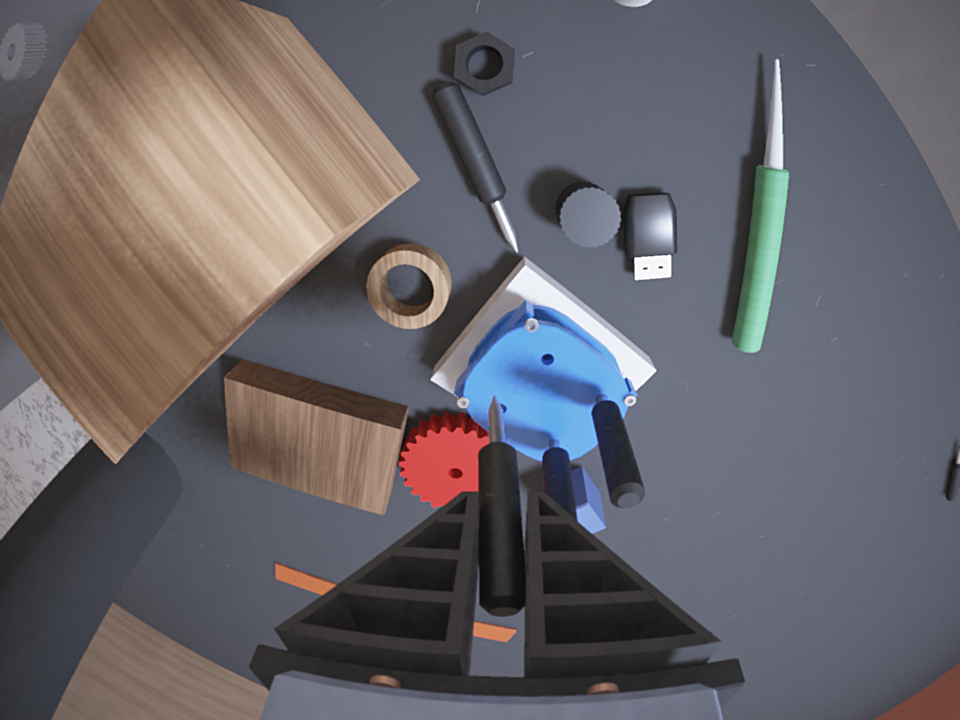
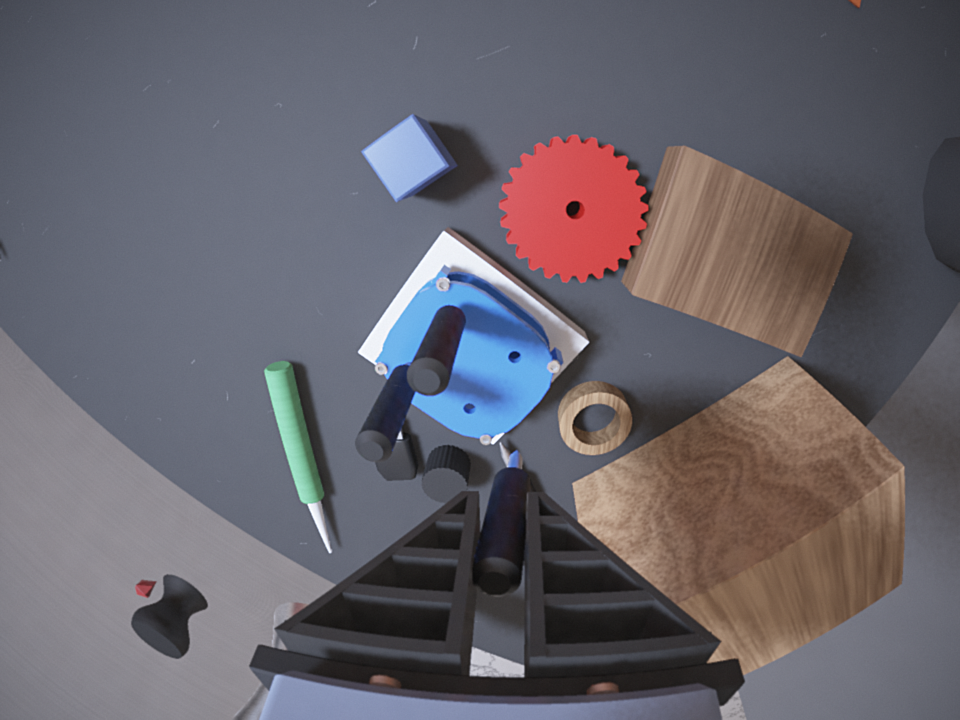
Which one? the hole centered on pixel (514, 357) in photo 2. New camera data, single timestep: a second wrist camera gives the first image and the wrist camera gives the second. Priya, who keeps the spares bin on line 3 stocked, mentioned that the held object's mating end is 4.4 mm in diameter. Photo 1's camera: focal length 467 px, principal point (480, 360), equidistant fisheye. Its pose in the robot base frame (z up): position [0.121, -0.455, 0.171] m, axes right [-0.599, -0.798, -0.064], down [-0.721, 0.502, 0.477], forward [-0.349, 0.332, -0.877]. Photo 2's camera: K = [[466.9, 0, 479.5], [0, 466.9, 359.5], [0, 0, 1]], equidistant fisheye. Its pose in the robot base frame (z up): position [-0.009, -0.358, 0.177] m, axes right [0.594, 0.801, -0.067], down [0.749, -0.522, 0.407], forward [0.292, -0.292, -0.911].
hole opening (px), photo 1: (500, 408)
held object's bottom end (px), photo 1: (494, 395)
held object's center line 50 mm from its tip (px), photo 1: (501, 547)
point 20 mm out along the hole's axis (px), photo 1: (498, 442)
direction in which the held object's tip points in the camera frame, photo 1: [-0.01, -0.64, 0.77]
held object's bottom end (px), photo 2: (517, 451)
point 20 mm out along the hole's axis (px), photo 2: (514, 383)
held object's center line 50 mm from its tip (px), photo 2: (502, 539)
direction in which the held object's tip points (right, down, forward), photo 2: [0.14, -0.22, 0.97]
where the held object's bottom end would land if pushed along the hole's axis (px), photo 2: (516, 412)
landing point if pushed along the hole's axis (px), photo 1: (497, 356)
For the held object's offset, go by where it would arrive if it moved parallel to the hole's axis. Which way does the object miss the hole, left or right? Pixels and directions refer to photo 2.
right
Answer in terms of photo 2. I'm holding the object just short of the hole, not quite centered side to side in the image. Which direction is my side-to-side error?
Rightward.
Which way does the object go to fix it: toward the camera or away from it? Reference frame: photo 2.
Toward the camera, 21.9 mm.
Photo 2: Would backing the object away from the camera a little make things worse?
Yes
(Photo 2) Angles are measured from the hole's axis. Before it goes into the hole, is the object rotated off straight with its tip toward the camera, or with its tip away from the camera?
It's rotated with its tip away from the camera.
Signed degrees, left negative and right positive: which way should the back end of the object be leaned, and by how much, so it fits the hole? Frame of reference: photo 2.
+3.7°
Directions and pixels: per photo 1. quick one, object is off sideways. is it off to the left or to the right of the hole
to the left
